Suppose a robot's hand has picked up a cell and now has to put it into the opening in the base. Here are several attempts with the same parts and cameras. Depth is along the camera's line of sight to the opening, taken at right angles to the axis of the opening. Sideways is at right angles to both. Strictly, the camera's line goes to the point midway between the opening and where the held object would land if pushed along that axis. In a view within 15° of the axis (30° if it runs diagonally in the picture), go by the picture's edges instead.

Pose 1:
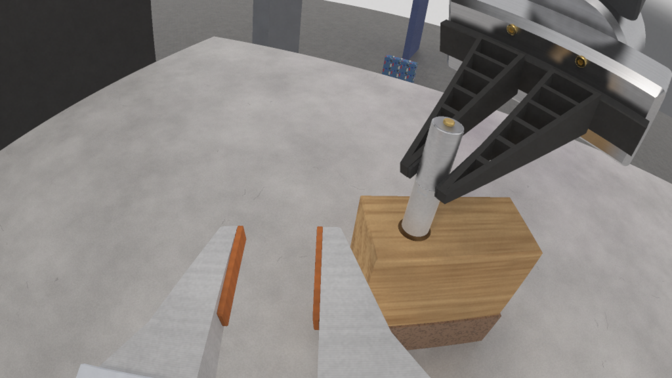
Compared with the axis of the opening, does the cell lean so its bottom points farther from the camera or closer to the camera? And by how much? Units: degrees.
0°
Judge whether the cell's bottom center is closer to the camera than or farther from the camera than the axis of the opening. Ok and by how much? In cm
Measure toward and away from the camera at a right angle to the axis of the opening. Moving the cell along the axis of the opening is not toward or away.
0.00 cm
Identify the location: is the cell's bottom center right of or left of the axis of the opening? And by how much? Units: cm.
0.00 cm
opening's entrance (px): [414, 228]

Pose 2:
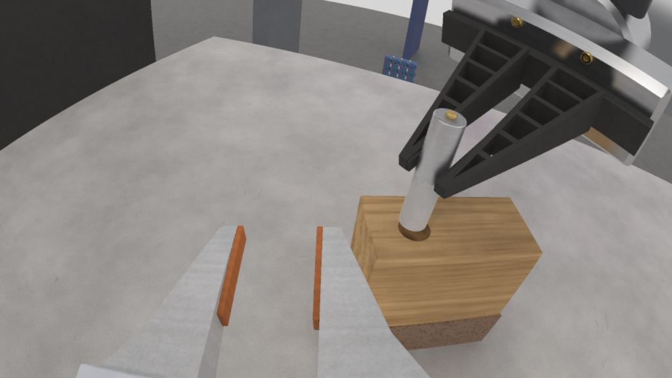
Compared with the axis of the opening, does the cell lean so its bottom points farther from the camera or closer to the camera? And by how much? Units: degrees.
farther, 1°
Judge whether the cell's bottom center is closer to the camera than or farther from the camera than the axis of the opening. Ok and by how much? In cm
closer, 0.19 cm
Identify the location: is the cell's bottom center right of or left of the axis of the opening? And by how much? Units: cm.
left, 0.17 cm
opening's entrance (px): [414, 228]

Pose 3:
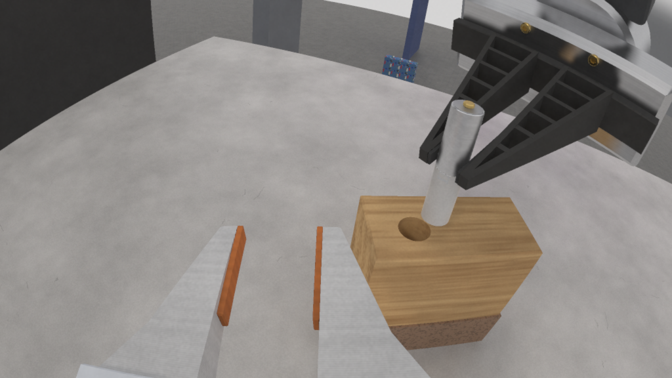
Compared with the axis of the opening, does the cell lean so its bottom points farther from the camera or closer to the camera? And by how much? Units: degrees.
closer, 1°
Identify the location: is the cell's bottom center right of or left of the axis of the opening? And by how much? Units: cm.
right, 0.55 cm
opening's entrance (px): [414, 228]

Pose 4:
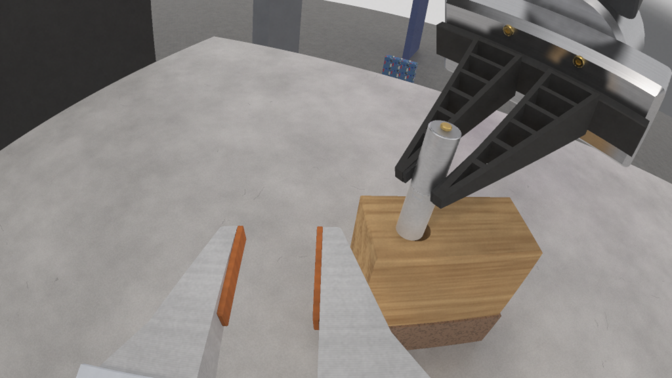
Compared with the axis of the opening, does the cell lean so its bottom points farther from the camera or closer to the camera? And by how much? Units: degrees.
farther, 1°
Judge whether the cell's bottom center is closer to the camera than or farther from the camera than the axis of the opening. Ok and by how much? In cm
closer, 0.25 cm
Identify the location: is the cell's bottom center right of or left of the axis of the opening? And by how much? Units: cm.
left, 0.16 cm
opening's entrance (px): [414, 228]

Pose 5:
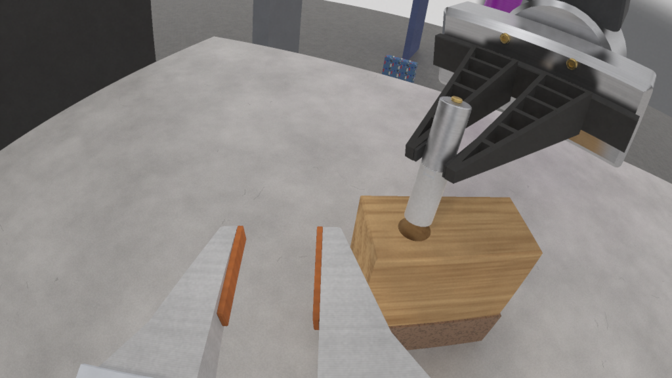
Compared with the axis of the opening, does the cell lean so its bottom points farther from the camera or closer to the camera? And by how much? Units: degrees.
closer, 10°
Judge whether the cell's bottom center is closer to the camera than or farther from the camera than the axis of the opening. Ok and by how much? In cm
closer, 0.23 cm
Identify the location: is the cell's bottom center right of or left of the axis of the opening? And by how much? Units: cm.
0.00 cm
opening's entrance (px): [414, 228]

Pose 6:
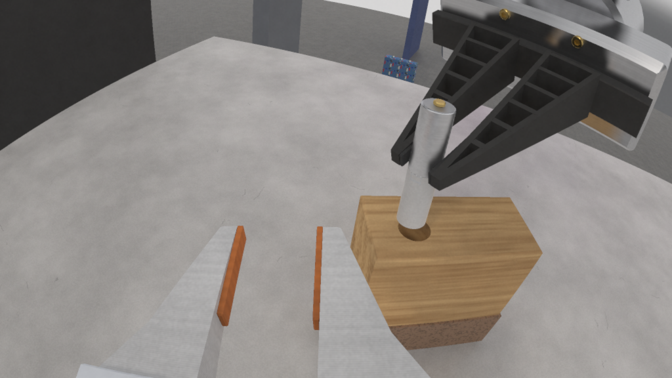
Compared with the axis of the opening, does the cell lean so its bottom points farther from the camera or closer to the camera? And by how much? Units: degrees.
closer, 1°
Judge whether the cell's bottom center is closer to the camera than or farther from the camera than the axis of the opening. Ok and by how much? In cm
closer, 0.44 cm
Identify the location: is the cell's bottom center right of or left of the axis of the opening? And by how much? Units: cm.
left, 0.23 cm
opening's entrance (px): [414, 228]

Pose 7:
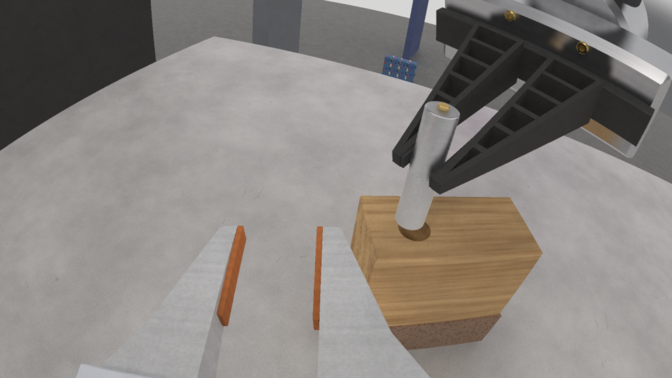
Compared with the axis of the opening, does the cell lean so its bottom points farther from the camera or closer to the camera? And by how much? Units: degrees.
0°
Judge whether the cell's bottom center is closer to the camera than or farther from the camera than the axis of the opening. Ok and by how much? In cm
closer, 0.47 cm
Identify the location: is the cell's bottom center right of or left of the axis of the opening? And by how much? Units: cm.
left, 0.28 cm
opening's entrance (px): [414, 228]

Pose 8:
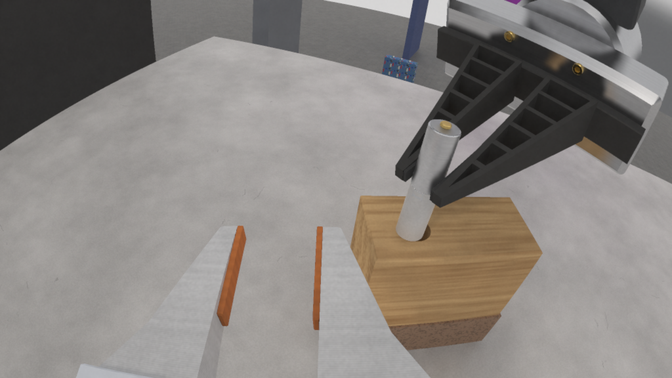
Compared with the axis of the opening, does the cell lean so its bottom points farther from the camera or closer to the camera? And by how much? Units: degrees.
closer, 2°
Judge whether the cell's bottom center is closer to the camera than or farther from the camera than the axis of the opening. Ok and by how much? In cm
closer, 0.28 cm
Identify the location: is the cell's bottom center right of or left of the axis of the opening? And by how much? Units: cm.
left, 0.15 cm
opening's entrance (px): [414, 228]
